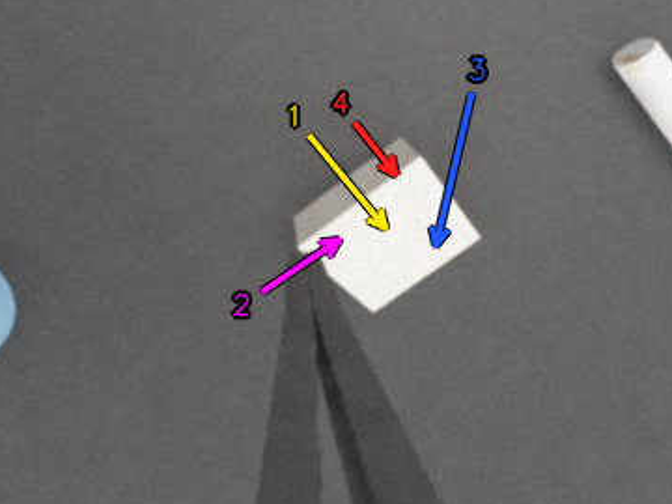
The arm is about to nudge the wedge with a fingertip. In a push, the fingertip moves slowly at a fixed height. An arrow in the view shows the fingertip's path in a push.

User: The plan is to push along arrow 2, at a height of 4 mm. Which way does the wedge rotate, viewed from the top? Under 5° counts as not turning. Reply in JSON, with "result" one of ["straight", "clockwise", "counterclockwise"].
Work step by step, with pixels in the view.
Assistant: The push goes from (263, 290) to (338, 240).
In the view, it goes mostly right.
The center of mass is at (380, 222). Projected to the push's height, it's at (377, 217).
The push's line passes through the center of mass.
Pushing right, through the center of mass, slides it with almost no turn.
Answer: {"result": "straight"}
